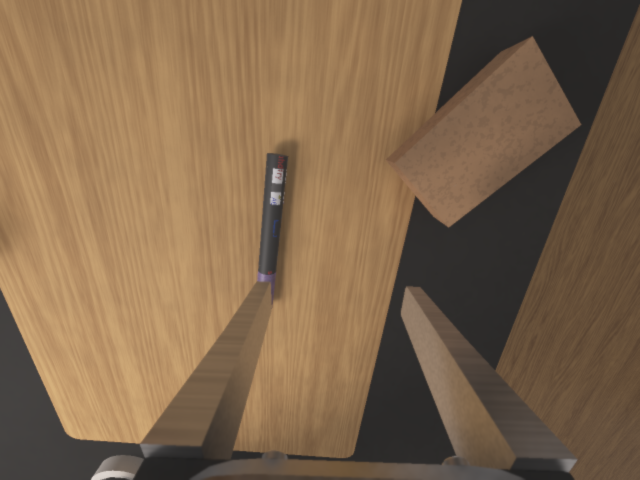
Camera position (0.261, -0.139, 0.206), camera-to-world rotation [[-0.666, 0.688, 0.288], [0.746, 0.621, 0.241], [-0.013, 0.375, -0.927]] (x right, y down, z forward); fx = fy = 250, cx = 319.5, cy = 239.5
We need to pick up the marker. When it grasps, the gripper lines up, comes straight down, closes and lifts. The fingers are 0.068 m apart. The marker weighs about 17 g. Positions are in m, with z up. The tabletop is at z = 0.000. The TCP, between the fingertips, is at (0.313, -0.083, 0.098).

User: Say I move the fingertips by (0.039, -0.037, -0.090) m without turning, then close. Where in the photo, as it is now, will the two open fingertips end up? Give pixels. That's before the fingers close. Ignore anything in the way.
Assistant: (229, 237) and (308, 240)

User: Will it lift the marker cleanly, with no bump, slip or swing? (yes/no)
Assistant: yes
